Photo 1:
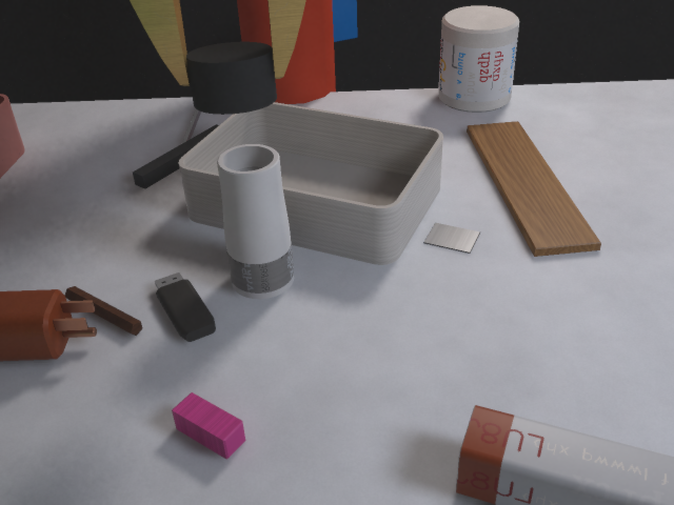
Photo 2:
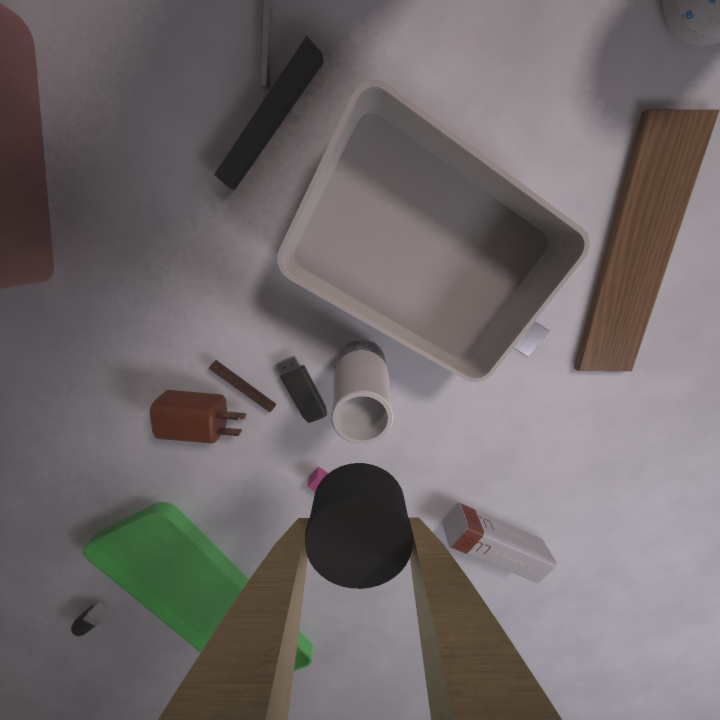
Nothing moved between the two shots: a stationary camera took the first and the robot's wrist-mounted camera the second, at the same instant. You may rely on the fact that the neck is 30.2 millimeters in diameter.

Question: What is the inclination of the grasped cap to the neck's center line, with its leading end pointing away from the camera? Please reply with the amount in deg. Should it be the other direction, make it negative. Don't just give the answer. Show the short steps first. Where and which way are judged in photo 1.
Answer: If it were straight, the grasped cap would be seen about 65° from end-on
It's seen about 74° from end-on
Its tail end leans 74 - 65 = 9° away from the camera, so its leading end points toward the camera
=> -9
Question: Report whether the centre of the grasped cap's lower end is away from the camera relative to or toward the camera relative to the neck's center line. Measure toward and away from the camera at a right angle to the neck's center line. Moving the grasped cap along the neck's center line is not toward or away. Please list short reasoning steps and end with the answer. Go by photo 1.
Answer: Photo 1: leading end at (235, 101), neck at (248, 158)
Photo 2: leading end at (359, 503), neck at (362, 419)
Let g be the gap along the axis, d the offset away from photo 1's camera, and s the offset to the right in photo 1
s ≈ -2.5 mm
In photo 1 it looks 25.0 mm out along the axis: 0.88 g + 0.48 d = 25.0
In photo 2 it looks 33.2 mm out along the axis: 0.52 g - 0.85 d - 0.01 s = 33.2
Solving: g = 37.3 mm, d = -16.2 mm
=> Toward
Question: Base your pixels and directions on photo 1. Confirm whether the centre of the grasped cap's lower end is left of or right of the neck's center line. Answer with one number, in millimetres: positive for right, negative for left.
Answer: -2.5
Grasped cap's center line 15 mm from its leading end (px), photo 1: (231, 67)
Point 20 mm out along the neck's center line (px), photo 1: (243, 120)
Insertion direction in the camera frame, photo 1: [0.04, 0.80, 0.60]
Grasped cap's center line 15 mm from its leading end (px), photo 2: (358, 530)
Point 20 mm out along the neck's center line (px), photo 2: (363, 443)
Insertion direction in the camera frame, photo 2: [-0.01, -0.37, 0.93]
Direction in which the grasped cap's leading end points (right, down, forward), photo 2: [0.00, -0.23, 0.97]
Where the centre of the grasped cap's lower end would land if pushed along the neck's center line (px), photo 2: (358, 446)
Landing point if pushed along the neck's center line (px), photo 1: (245, 175)
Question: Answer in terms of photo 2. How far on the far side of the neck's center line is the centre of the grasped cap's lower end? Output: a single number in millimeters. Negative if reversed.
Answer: +15.9
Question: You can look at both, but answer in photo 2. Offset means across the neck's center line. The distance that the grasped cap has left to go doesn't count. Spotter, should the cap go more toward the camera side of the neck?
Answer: Yes
